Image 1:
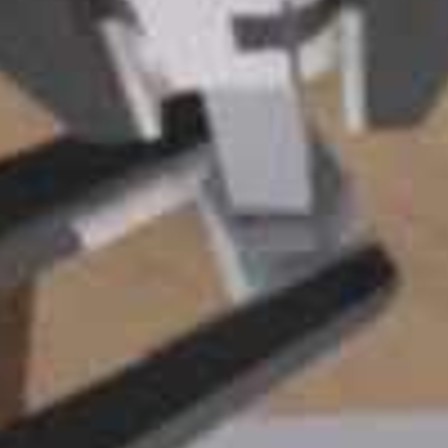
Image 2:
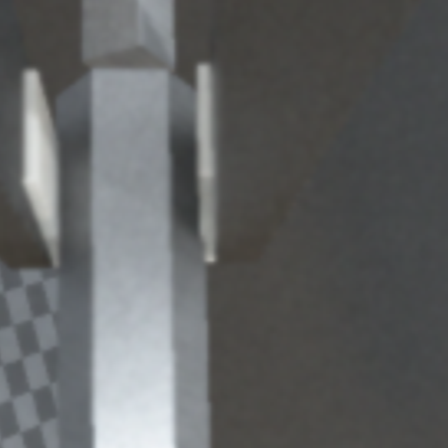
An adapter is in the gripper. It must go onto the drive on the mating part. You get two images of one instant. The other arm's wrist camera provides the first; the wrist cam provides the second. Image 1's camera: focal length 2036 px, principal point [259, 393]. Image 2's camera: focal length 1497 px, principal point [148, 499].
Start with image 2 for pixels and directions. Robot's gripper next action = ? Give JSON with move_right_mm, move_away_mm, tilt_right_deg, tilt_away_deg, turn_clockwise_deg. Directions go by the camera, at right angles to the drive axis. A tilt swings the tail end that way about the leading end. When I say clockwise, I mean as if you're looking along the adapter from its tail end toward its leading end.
{"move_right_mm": 0.0, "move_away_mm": -0.1, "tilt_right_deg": 0, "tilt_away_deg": 0, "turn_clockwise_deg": 0}
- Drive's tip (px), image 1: [272, 176]
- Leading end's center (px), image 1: [274, 185]
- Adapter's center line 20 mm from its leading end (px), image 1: [284, 243]
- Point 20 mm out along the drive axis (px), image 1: [283, 236]
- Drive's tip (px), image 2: [128, 65]
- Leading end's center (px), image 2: [129, 93]
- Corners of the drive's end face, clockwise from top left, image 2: [80, 60], [142, 44], [176, 71], [116, 85]
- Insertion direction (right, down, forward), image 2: [-0.01, -0.99, 0.14]
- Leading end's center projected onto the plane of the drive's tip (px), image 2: [129, 66]
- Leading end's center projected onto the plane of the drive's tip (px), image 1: [272, 176]
